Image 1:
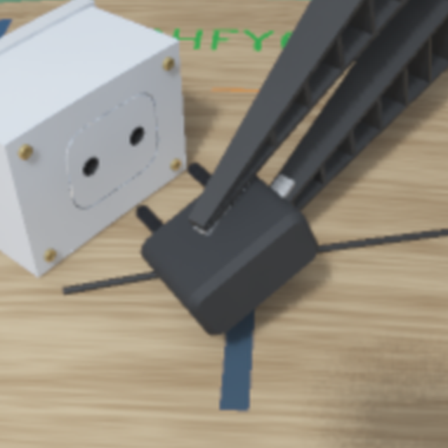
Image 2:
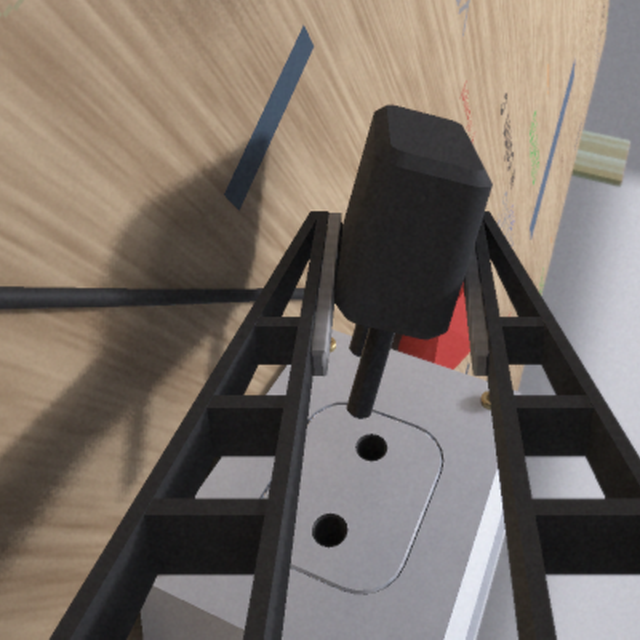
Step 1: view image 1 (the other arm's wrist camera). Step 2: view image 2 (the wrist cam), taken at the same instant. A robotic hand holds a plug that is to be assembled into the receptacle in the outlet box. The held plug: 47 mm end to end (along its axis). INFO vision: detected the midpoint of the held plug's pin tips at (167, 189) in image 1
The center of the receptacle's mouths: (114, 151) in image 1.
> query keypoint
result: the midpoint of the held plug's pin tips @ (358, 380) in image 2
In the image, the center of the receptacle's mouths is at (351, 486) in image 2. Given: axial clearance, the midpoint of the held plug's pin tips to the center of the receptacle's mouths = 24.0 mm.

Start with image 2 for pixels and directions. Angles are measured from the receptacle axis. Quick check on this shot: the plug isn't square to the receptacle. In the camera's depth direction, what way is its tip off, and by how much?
Toward the camera, 14°
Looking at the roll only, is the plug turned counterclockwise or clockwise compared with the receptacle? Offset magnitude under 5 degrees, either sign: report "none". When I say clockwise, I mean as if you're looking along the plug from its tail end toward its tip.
Counterclockwise
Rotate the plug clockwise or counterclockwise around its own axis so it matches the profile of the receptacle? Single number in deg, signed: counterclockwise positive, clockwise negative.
-21
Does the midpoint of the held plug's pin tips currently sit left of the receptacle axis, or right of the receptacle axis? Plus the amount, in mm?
Right, 0.3 mm
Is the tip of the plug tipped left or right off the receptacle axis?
Left
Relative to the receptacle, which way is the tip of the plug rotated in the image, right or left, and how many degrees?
Left, 12 degrees
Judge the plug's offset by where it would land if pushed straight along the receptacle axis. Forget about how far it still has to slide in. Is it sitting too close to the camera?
No
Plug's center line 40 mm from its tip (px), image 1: (243, 263)
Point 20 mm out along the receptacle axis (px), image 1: (162, 177)
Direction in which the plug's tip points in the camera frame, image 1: [-0.49, -0.64, 0.60]
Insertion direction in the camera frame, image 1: [-0.74, -0.54, 0.41]
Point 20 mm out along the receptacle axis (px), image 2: (355, 408)
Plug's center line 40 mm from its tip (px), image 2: (418, 173)
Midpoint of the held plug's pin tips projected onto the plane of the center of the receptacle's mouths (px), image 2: (353, 474)
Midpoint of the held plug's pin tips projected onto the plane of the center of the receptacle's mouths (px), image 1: (108, 156)
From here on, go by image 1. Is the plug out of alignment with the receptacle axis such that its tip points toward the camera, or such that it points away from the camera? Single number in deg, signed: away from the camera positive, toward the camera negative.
+16
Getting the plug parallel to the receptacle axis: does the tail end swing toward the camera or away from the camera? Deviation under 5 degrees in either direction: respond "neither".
Away
